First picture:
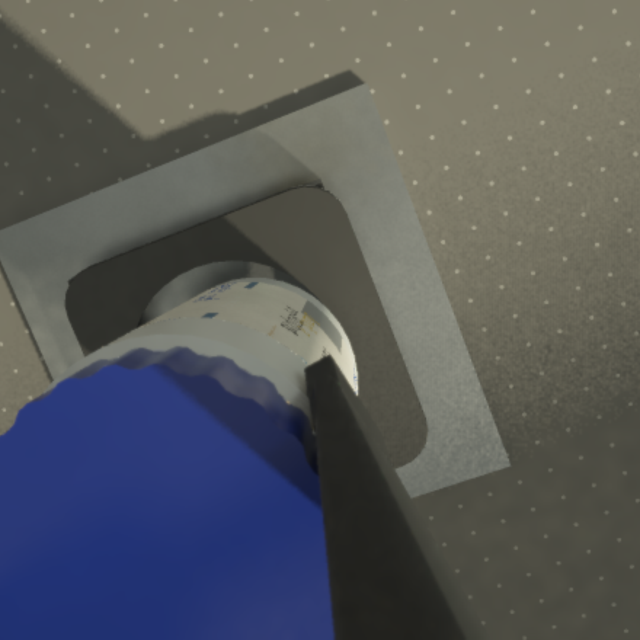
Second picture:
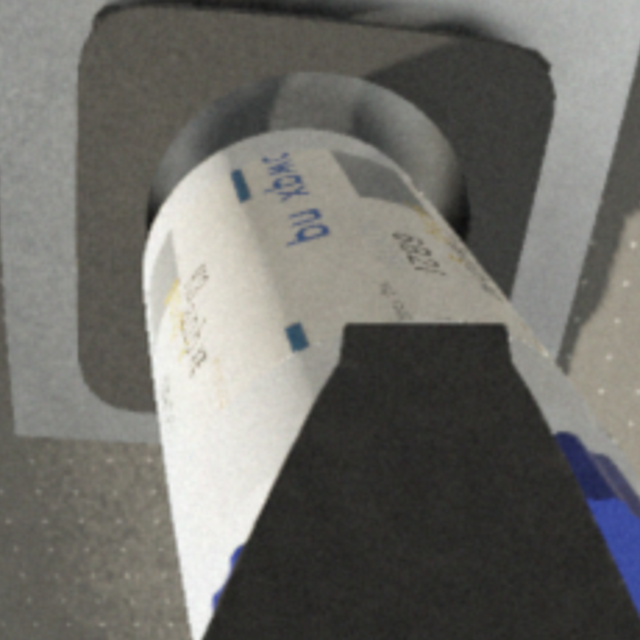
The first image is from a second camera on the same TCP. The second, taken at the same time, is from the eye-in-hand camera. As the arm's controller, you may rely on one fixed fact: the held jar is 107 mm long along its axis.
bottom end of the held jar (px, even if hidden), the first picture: (257, 375)
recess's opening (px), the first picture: (236, 366)
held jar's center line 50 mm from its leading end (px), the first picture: (225, 430)
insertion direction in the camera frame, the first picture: [0.07, -0.13, 0.99]
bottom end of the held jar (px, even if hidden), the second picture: (290, 266)
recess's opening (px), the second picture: (309, 230)
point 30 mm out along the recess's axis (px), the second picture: (314, 301)
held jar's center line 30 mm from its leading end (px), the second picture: (321, 340)
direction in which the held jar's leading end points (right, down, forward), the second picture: [-0.30, -0.57, 0.77]
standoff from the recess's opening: 4.8 mm
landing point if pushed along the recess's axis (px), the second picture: (290, 255)
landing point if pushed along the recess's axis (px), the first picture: (258, 369)

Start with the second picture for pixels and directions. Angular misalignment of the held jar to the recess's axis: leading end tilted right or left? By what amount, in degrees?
left, 10 degrees

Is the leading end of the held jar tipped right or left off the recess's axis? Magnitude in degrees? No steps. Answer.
left, 10 degrees

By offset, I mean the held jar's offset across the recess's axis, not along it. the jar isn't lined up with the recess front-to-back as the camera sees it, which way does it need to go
forward, toward the camera
